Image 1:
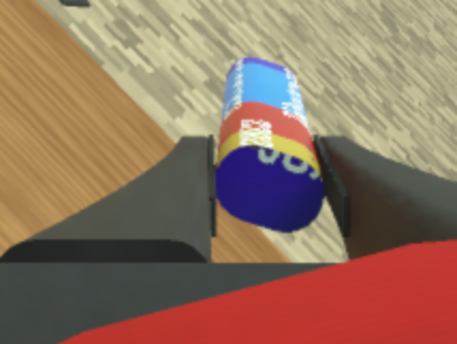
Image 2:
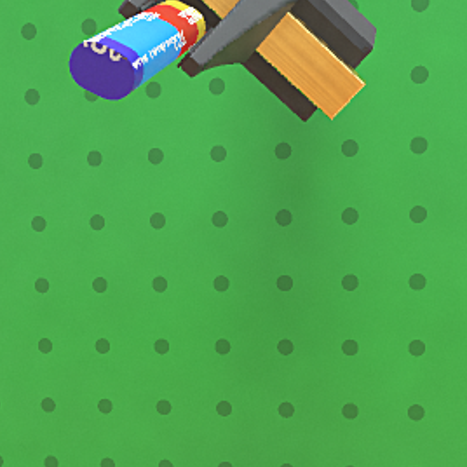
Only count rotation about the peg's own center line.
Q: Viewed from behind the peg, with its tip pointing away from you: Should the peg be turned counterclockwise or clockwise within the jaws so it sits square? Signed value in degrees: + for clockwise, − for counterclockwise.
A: -17

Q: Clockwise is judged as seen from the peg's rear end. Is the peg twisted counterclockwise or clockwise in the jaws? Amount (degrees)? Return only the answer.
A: Clockwise, 17 degrees

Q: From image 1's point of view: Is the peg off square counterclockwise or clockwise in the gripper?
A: Clockwise

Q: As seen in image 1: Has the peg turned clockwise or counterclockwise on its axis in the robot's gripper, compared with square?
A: Clockwise
